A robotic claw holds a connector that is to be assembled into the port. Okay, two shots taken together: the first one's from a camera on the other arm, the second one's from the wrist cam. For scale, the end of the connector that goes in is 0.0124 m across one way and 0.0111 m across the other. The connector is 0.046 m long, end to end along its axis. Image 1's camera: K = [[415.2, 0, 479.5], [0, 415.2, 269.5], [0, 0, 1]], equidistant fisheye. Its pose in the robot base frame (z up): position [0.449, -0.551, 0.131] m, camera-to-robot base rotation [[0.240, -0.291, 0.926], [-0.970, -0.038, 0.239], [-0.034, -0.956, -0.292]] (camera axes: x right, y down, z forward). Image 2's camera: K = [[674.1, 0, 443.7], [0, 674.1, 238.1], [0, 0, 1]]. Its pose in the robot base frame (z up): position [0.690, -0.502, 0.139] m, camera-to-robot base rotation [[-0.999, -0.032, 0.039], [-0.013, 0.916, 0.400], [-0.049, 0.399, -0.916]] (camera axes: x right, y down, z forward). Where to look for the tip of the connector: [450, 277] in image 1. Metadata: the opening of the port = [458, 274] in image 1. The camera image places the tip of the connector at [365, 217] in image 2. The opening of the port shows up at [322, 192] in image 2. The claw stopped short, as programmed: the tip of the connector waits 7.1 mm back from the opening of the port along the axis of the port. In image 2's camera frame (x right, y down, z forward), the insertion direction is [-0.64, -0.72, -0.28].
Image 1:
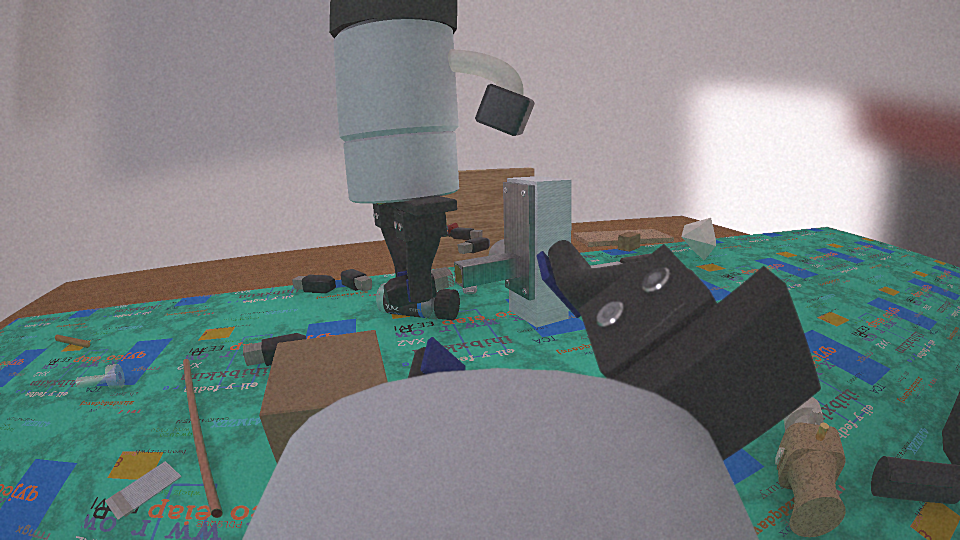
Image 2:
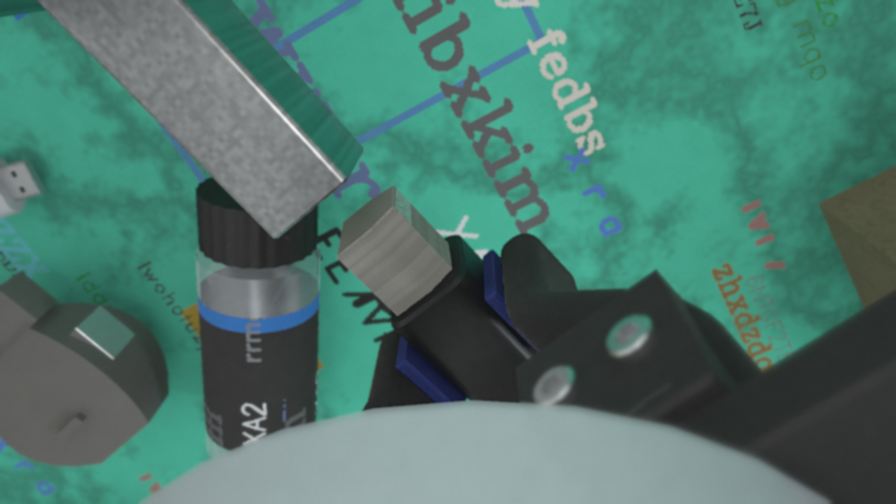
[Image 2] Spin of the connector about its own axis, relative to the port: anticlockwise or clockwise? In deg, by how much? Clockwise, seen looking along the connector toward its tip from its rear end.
clockwise, 4°
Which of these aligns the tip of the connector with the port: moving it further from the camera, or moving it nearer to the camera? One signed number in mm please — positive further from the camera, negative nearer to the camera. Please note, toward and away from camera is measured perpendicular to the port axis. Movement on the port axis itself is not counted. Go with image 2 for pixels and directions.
0.9
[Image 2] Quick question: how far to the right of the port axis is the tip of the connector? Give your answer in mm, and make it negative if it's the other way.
2.3
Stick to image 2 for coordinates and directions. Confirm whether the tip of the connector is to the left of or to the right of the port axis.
right
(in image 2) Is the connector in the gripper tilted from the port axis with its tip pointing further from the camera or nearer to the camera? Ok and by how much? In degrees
nearer, 5°
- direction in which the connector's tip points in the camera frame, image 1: [0.89, -0.25, 0.38]
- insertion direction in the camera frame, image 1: [0.89, -0.16, 0.42]
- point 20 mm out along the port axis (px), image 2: [409, 284]
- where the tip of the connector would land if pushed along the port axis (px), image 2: [334, 182]
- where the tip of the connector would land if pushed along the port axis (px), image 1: [459, 275]
